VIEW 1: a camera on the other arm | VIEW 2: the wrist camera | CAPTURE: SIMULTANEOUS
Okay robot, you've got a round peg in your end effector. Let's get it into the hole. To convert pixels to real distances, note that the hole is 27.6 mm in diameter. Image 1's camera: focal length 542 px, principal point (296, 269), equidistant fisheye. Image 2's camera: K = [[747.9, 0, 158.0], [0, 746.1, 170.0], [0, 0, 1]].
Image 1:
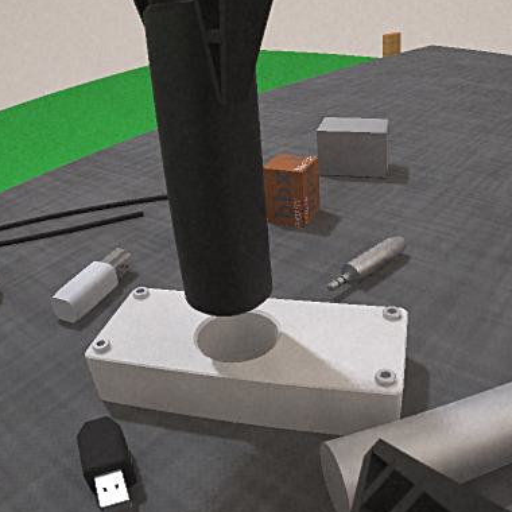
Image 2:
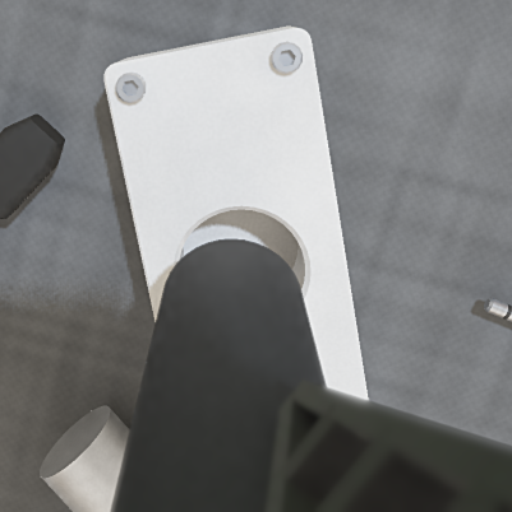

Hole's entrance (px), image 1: (237, 333)
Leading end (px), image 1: (229, 293)
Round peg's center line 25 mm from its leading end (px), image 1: (219, 221)
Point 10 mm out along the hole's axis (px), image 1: (234, 309)
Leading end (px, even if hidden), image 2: (231, 303)
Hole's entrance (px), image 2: (241, 272)
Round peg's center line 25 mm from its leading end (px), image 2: (232, 361)
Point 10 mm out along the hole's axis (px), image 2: (242, 288)
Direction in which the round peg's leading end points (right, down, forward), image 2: [0.09, -0.21, 0.97]
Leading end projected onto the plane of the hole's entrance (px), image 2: (231, 273)
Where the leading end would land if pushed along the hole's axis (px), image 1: (235, 337)

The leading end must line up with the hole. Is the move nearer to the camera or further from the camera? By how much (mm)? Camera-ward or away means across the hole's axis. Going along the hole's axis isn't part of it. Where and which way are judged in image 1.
2 mm further

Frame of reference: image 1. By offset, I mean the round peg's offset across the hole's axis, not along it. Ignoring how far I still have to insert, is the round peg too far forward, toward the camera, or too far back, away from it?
It's too far forward.
